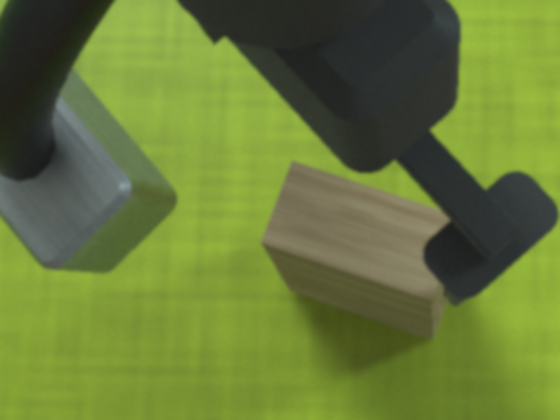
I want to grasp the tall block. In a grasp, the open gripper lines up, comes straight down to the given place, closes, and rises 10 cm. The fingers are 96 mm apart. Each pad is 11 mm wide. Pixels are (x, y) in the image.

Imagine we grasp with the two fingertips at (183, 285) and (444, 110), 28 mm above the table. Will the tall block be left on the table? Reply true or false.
true
